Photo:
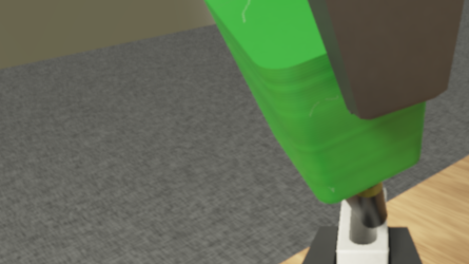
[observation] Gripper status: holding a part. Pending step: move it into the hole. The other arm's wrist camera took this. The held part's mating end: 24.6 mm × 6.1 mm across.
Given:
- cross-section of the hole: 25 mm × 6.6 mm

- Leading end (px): (356,195)
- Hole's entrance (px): (363,215)
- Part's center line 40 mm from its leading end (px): (321,47)
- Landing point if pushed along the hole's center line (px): (356,213)
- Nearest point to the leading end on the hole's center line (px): (363,197)
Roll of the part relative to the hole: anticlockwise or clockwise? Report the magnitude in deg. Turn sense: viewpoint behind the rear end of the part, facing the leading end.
Anticlockwise, 28°
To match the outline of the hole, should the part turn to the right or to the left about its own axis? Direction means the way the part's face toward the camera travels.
Left
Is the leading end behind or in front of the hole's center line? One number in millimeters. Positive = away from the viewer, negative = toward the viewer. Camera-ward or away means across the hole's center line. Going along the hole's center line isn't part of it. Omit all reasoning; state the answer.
1
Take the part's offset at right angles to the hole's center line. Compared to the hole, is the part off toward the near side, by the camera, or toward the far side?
Toward the far side, 1 mm.
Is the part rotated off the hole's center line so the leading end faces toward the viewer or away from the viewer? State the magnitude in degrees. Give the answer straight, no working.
Away, 17°
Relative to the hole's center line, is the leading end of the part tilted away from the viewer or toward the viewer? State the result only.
Away
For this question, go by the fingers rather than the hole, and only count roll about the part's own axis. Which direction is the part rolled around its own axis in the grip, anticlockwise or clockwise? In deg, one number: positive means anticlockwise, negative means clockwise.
-1
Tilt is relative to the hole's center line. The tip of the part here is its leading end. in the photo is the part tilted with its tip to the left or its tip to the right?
right
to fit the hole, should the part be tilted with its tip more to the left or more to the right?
left
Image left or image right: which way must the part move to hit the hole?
Image right
